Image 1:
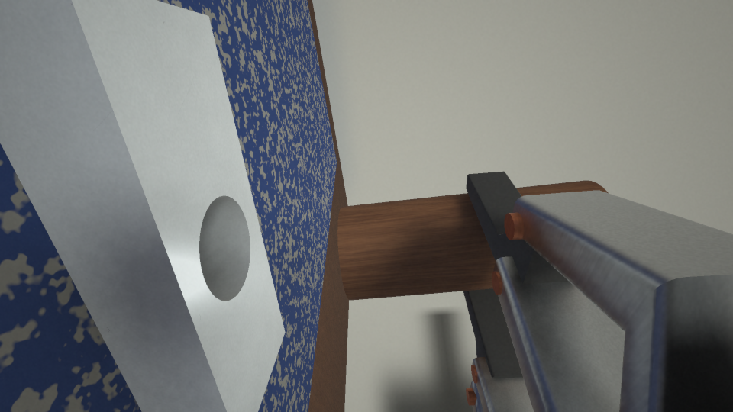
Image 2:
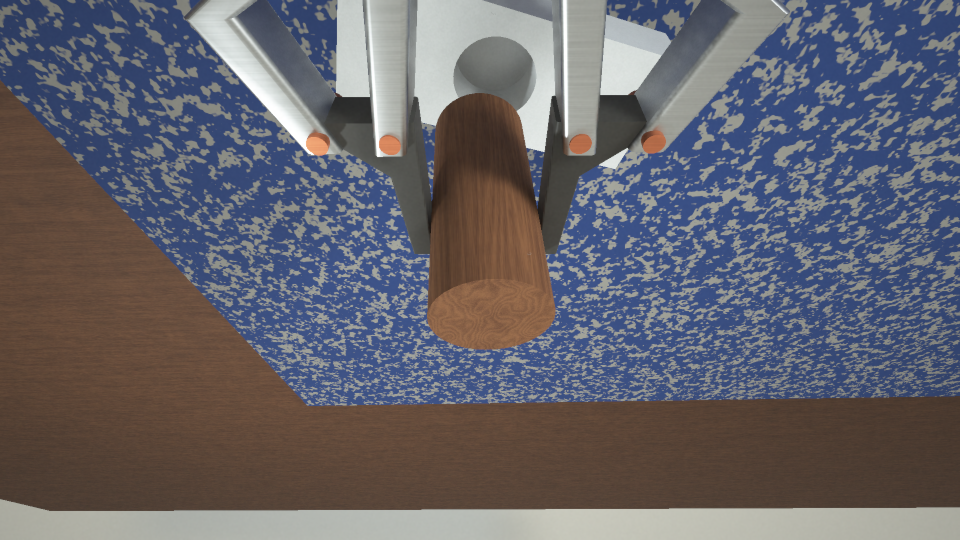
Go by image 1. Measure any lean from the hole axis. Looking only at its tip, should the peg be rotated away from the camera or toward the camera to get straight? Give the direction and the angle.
Toward the camera, 2°
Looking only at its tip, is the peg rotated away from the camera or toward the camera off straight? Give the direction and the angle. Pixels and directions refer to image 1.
Away from the camera, 2°
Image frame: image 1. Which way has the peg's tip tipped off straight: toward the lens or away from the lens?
Away from the lens, by 2°.
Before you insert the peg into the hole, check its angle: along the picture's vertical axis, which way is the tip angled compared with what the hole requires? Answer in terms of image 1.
Down
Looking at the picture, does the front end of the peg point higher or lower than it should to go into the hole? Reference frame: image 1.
lower
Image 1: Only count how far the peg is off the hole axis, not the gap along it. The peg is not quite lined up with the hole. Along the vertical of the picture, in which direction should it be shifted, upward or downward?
Upward
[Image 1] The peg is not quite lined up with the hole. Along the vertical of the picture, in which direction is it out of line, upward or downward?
Downward
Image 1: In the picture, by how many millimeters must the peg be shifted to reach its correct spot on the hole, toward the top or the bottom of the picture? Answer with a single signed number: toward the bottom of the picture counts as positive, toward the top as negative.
-4.0 mm
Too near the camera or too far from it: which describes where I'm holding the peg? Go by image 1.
Too far from it.
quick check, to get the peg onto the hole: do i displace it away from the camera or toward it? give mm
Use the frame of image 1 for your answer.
toward the camera, 4.2 mm
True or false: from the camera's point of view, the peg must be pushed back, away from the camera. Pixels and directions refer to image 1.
False
